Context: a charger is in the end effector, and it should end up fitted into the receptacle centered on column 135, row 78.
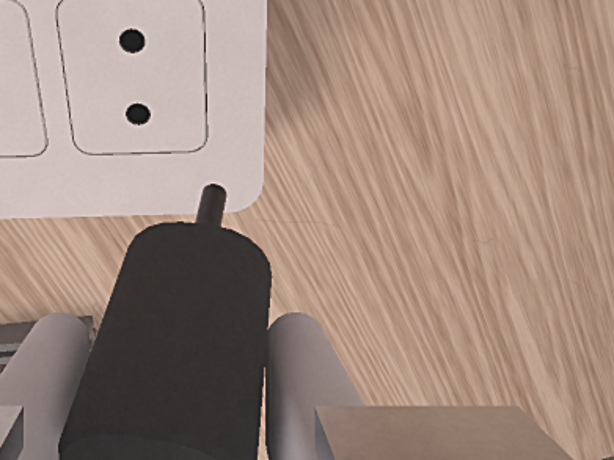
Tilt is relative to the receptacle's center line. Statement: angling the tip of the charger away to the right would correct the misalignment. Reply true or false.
false
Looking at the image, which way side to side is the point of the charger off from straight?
Right
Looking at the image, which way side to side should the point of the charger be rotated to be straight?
Left
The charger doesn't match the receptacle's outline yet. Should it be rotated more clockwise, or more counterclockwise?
It should be rotated more counterclockwise.
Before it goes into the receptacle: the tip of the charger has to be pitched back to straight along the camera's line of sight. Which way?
Away from the lens
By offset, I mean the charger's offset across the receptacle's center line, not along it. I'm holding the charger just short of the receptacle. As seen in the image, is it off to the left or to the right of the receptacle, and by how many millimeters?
To the right, 18.3 mm
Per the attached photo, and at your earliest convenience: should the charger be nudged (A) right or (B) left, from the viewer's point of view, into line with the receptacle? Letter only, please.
B
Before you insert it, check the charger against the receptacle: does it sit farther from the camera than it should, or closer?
Farther
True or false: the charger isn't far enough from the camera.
False
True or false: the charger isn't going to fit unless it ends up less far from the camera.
True
